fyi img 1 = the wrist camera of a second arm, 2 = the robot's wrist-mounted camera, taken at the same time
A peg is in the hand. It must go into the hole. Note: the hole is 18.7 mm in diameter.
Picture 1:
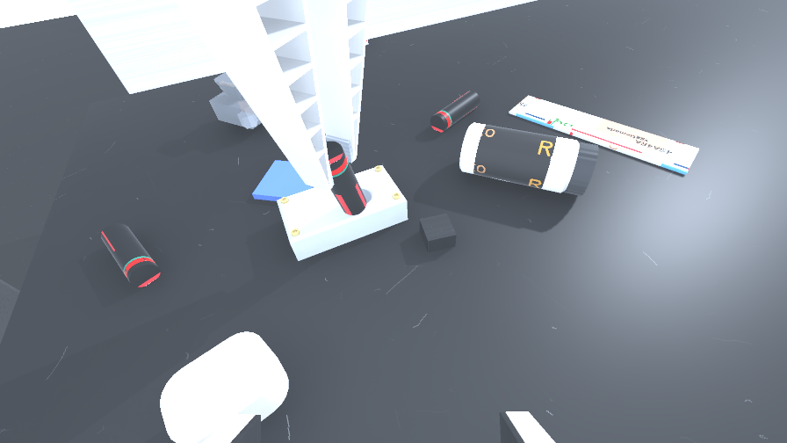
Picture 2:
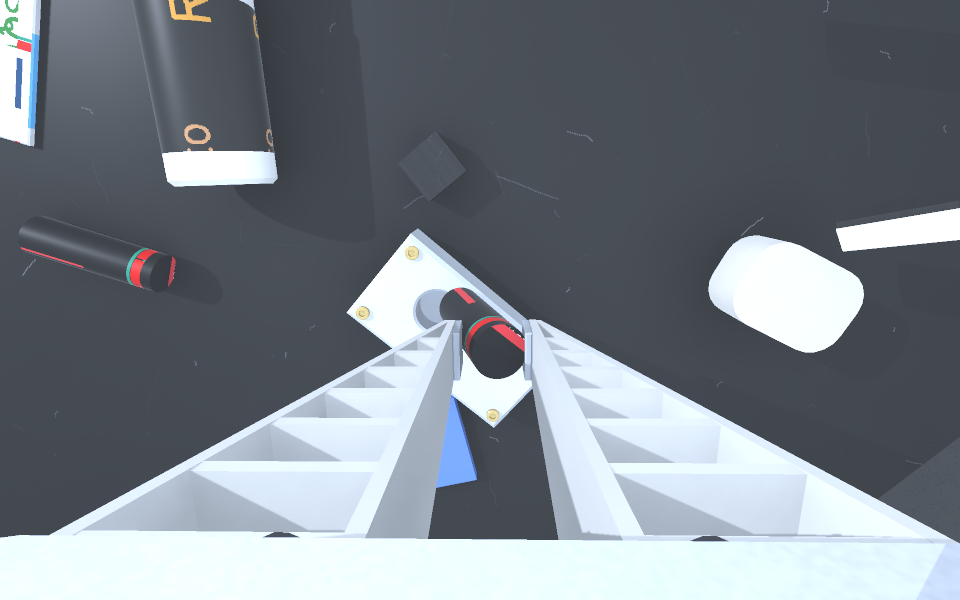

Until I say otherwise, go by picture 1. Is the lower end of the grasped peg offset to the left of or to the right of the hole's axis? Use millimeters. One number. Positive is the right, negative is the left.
-4

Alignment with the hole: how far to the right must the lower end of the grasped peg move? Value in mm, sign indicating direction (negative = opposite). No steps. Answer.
4

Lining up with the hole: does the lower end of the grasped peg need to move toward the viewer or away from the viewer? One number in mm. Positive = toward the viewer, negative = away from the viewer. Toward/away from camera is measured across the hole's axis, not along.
-10

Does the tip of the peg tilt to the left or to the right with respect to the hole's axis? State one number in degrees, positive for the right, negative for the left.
8.6

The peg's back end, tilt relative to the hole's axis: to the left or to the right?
Left

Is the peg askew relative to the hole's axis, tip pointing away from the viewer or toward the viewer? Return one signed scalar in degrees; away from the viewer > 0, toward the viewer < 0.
13.8

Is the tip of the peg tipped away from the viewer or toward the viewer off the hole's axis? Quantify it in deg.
Away, 13.8°
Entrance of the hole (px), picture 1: (358, 196)
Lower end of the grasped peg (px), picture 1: (354, 204)
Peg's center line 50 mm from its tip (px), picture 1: (331, 161)
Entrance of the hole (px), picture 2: (437, 312)
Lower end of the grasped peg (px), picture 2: (460, 308)
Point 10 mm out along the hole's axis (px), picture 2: (434, 319)
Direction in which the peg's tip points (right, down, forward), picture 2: [-0.26, -0.22, 0.94]
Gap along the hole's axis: 3 mm
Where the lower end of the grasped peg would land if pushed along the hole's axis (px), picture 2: (460, 306)
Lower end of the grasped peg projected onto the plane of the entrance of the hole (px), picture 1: (354, 206)

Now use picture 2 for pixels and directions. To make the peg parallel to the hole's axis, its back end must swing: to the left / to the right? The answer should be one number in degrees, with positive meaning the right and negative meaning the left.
-14.9

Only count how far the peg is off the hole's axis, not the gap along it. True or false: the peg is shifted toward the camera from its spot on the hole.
True

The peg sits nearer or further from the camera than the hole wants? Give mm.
Nearer, 6 mm.

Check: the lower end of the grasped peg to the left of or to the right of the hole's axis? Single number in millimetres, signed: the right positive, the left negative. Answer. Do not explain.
9

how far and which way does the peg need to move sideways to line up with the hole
9 mm left
